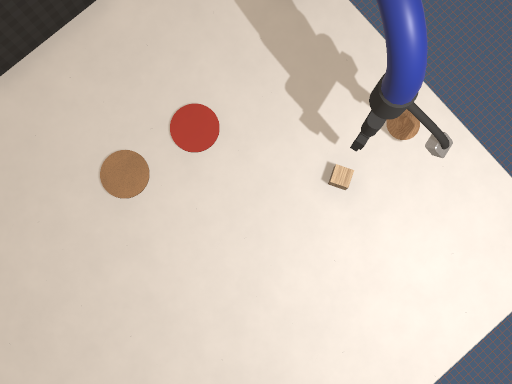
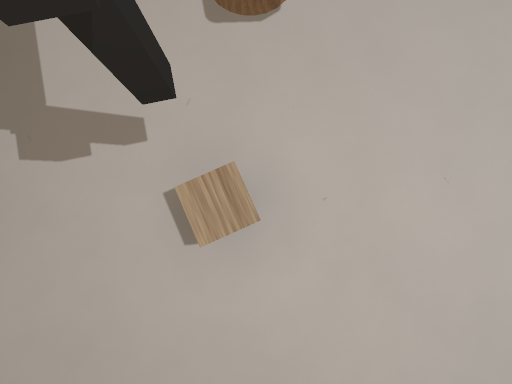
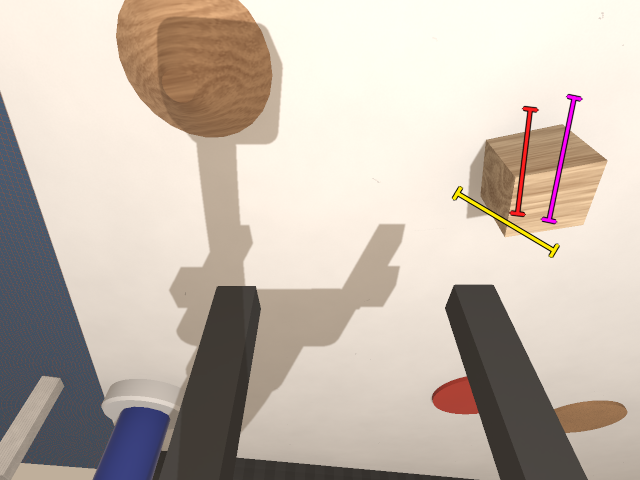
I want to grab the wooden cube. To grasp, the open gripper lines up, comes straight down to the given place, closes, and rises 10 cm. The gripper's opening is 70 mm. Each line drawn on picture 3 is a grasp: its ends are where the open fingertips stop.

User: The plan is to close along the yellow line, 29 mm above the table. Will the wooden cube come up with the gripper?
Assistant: No.
